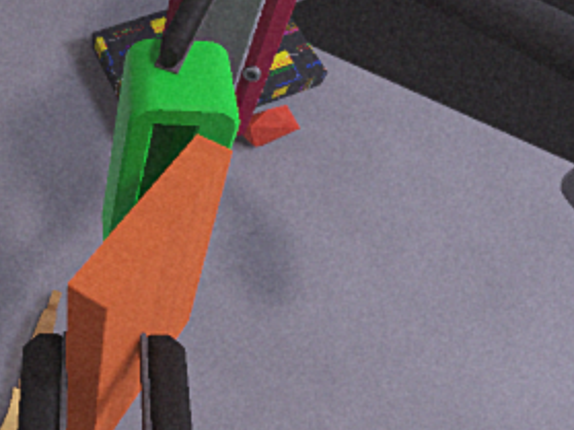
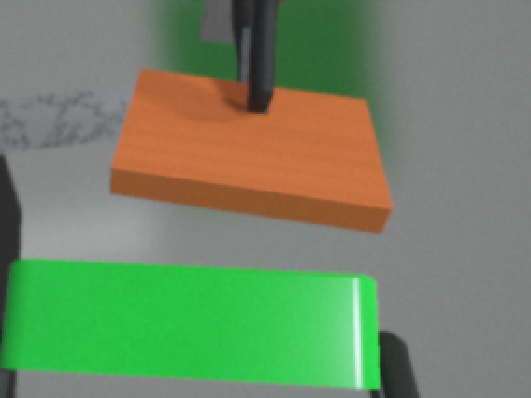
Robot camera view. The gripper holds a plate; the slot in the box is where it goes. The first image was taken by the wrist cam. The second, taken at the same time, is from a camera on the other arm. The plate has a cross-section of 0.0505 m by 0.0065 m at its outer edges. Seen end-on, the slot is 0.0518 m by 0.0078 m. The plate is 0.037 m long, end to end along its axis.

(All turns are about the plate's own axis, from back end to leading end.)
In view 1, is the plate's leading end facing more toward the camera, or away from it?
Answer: Away
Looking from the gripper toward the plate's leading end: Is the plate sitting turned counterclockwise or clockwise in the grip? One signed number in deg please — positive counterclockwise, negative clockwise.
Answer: -2
